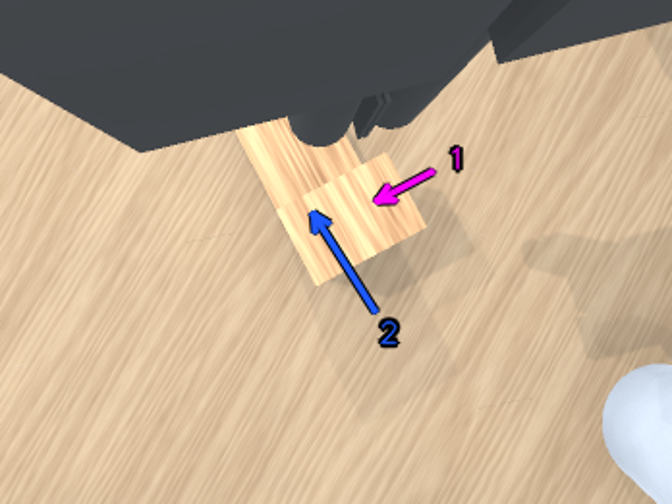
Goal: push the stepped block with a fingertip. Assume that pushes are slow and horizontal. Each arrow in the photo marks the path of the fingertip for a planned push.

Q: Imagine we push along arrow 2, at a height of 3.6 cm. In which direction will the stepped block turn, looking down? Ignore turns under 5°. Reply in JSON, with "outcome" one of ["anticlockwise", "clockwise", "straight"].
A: {"outcome": "clockwise"}
